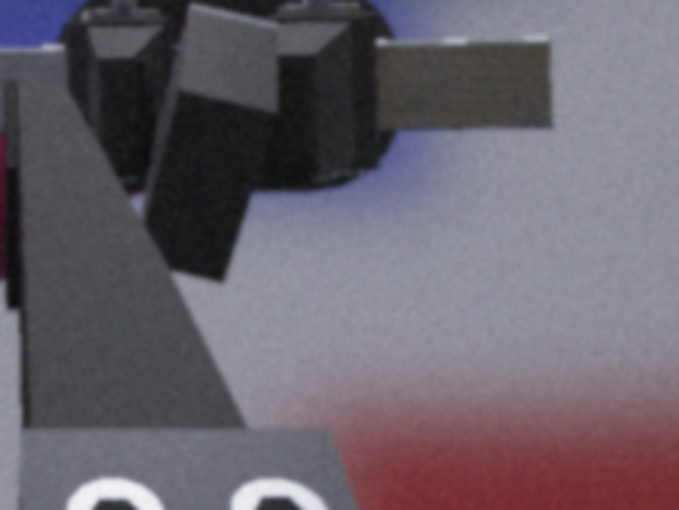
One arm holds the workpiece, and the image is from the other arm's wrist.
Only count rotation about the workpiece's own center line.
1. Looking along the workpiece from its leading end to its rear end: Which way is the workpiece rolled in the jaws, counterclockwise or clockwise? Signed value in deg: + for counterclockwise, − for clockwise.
-16

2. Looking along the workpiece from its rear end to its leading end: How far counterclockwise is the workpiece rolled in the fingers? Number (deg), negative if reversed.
16

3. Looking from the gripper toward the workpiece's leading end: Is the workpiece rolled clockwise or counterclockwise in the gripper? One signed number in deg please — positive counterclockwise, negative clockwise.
16

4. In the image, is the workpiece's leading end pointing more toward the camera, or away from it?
Toward
